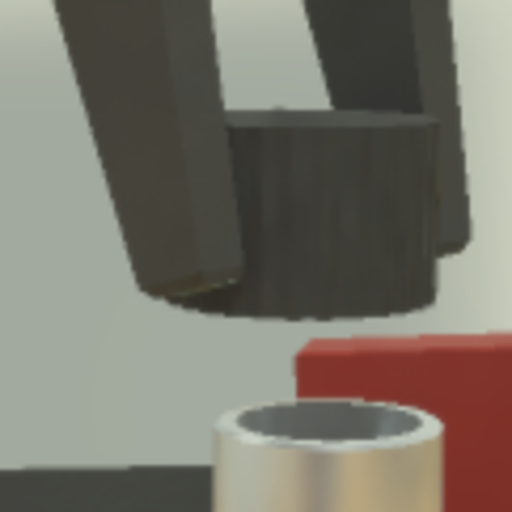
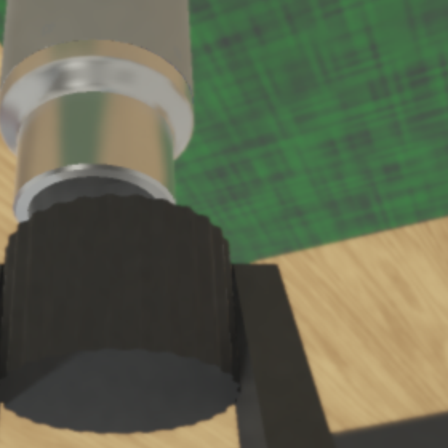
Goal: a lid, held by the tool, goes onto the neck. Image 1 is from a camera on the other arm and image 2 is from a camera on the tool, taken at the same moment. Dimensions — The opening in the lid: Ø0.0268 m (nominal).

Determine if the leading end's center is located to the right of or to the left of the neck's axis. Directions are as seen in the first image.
Left
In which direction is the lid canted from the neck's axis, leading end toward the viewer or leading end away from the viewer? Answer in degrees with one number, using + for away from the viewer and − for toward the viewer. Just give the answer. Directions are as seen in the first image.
0
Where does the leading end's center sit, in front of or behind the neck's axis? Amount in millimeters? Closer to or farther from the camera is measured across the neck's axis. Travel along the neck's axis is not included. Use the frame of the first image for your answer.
Behind, 8 mm
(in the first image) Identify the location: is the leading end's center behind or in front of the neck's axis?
Behind
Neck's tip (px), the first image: (328, 420)
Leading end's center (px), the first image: (300, 298)
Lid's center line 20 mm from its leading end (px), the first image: (301, 120)
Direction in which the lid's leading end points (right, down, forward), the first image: [-0.01, 0.98, 0.20]
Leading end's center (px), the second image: (117, 257)
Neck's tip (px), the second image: (94, 215)
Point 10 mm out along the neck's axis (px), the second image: (93, 272)
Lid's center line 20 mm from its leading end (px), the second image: (117, 395)
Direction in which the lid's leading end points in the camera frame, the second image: [0.00, -0.88, 0.47]
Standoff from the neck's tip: 12 mm
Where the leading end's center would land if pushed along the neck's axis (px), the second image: (117, 184)
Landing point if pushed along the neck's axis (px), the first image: (298, 405)
